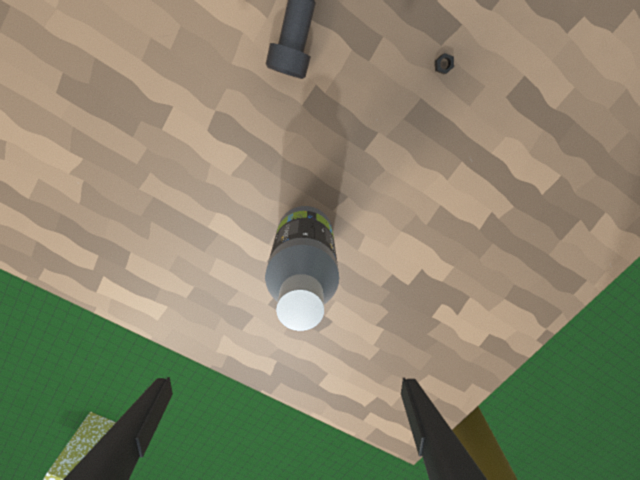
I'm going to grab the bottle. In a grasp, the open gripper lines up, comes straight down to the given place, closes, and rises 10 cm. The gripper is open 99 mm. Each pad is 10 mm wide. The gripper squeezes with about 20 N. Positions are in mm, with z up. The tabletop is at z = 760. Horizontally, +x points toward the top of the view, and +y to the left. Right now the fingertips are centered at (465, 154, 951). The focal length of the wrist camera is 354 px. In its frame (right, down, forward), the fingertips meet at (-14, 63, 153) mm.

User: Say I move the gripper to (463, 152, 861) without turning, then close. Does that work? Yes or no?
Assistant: Yes
